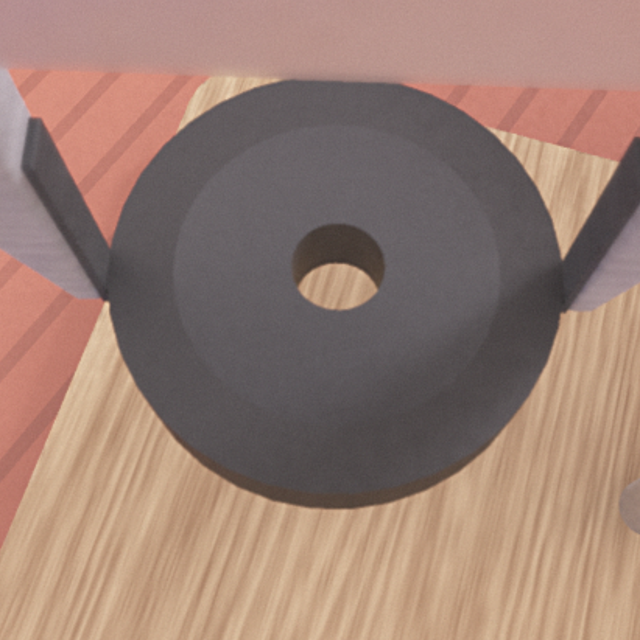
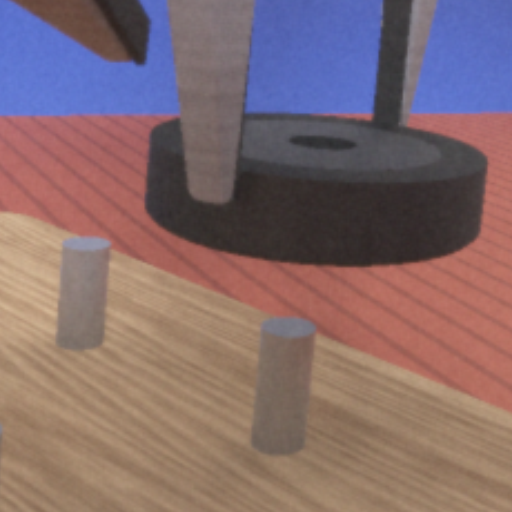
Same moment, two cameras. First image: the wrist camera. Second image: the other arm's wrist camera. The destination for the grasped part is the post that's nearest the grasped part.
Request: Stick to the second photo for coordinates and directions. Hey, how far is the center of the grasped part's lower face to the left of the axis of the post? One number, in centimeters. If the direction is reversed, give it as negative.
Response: -0.26
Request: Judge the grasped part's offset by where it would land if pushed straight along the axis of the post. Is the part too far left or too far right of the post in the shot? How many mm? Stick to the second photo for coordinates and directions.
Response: Right, 2.6 mm
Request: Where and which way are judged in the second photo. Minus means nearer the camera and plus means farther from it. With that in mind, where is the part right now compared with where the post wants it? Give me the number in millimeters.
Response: -4.1 mm
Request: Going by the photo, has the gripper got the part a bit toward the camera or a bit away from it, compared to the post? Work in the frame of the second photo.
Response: A bit toward the camera, 4.1 mm.
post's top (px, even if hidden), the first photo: (317, 379)
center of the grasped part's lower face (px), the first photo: (337, 302)
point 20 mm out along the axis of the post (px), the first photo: (315, 332)
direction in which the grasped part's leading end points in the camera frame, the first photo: [-0.05, 0.36, 0.93]
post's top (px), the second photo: (288, 326)
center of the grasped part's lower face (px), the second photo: (315, 215)
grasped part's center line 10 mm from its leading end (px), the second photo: (321, 151)
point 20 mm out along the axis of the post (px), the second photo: (300, 203)
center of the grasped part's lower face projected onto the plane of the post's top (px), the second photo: (304, 337)
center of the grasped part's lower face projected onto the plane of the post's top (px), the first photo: (336, 351)
